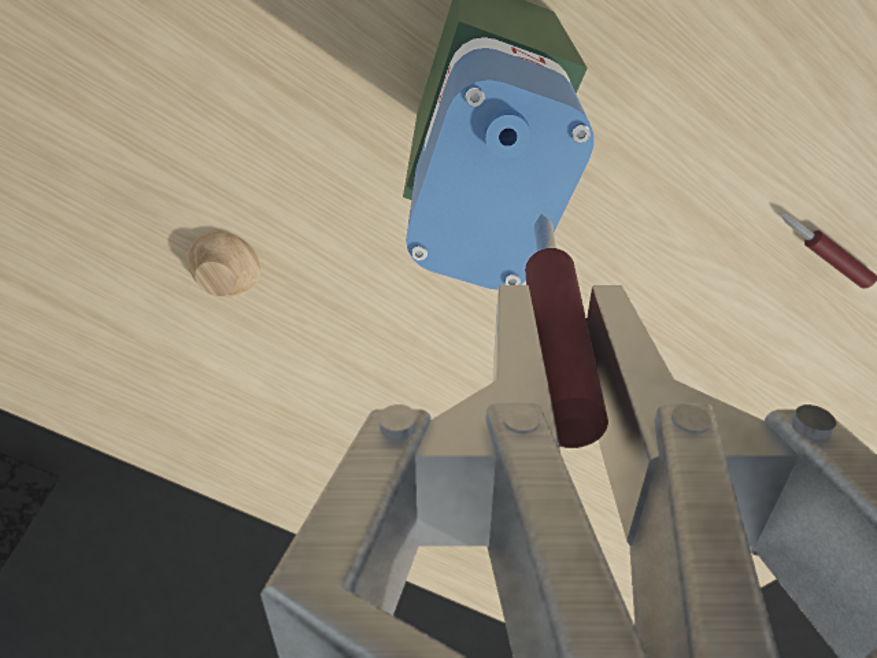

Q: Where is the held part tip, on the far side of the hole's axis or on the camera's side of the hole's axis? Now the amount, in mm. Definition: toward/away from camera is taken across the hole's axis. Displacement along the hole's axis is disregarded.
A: 10 mm to the far side
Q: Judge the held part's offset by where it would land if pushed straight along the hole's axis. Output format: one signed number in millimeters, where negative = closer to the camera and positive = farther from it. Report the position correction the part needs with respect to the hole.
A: -10
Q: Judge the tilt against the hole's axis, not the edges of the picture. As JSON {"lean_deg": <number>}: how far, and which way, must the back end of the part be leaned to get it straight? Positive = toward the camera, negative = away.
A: {"lean_deg": -2}
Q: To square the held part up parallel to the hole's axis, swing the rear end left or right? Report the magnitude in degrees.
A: 2° right
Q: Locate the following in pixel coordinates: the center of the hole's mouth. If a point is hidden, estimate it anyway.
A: (508, 137)
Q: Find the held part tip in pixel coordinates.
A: (541, 215)
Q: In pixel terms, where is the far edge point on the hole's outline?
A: (509, 145)
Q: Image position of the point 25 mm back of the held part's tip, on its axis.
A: (549, 268)
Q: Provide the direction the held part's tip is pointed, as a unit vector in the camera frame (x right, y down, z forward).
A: [0.06, -0.57, 0.82]
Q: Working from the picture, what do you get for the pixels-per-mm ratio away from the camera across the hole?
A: 3.7
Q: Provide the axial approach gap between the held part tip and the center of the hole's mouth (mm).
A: 28
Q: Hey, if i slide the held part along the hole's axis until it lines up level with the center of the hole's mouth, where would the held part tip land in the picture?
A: (531, 168)
